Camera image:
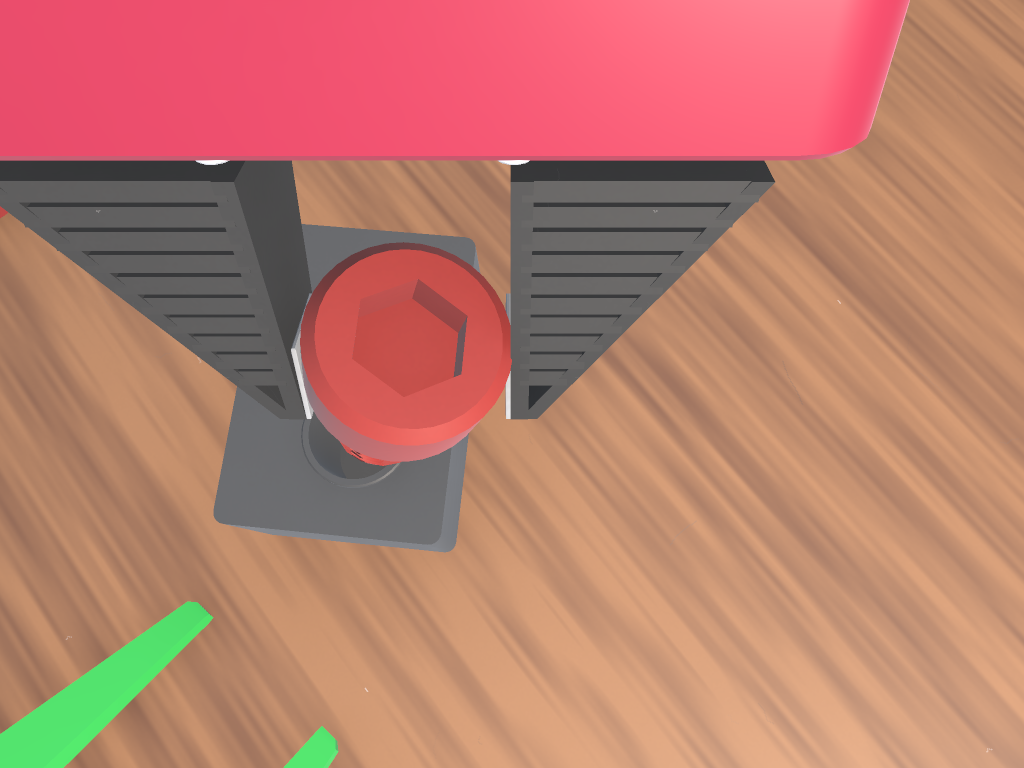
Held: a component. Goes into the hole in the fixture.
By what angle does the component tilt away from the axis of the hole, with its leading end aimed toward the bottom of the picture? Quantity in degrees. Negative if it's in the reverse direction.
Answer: 0
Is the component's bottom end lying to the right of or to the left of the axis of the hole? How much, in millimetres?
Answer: 7 mm right
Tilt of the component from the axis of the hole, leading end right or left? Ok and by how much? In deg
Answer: 15° left
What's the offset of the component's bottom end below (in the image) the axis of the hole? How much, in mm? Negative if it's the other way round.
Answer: -1
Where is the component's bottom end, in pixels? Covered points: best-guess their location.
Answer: x=381, y=421
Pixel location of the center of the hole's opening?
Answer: x=355, y=431
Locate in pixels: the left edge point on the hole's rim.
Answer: x=308, y=432
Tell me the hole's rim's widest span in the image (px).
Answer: 96
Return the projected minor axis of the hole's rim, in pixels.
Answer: 90
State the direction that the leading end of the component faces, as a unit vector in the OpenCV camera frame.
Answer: [-0.22, 0.24, 0.94]
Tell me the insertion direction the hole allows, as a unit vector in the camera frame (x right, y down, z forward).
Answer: [0.03, 0.25, 0.97]
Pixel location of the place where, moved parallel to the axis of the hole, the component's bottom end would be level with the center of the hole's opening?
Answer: x=388, y=428
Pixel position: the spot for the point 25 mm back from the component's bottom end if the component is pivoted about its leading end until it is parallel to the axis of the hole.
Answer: x=356, y=393
